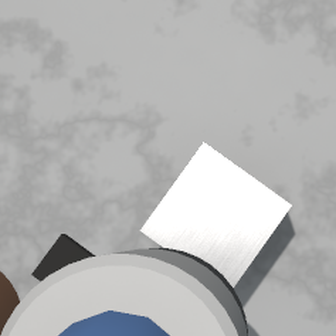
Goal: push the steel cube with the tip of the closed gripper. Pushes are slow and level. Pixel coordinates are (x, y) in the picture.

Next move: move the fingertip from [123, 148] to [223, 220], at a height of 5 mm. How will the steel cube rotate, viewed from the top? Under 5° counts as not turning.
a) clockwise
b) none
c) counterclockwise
b
